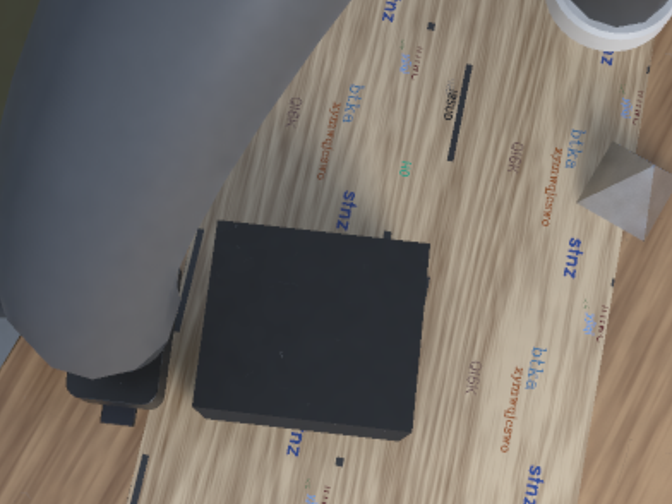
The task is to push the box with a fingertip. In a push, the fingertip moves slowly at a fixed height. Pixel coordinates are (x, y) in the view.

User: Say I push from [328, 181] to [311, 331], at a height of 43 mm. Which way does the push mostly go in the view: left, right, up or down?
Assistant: down

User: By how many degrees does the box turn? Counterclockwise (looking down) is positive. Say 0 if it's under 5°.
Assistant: 0
